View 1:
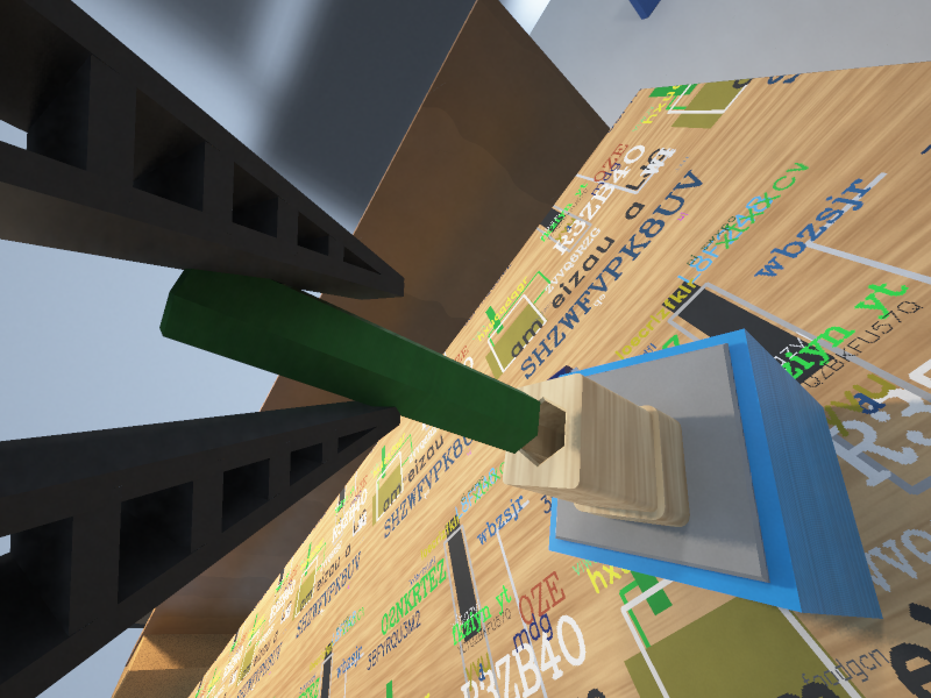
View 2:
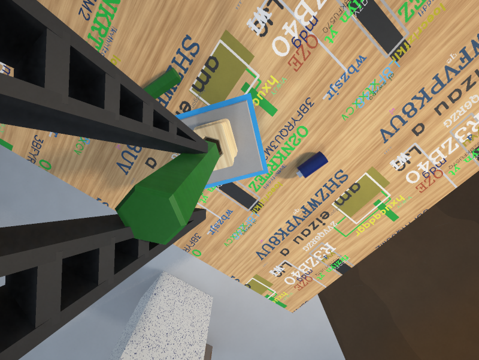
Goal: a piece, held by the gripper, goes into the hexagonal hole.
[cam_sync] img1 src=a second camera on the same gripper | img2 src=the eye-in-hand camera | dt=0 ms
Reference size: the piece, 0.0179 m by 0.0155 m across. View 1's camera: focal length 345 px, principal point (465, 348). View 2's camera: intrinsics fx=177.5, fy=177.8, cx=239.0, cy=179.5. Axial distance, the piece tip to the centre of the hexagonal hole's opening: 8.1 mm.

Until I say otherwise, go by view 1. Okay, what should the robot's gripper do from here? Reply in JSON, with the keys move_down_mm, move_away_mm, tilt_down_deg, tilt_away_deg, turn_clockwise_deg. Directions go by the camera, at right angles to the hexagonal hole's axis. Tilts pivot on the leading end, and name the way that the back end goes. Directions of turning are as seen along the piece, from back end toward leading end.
{"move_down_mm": 0.1, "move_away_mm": 0.1, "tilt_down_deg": 0, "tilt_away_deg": 0, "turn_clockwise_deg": 0}
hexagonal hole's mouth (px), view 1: (540, 430)
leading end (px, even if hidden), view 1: (520, 422)
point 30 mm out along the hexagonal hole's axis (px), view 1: (457, 397)
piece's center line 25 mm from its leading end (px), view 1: (447, 392)
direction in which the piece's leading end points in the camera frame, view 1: [0.79, 0.39, 0.47]
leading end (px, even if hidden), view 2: (207, 152)
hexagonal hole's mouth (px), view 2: (209, 150)
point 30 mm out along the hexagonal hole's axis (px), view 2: (200, 160)
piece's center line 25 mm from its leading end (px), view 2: (198, 162)
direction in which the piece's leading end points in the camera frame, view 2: [0.01, -0.35, 0.94]
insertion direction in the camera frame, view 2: [0.01, -0.35, 0.94]
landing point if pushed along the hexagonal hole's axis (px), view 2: (209, 150)
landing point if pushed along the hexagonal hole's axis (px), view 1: (540, 430)
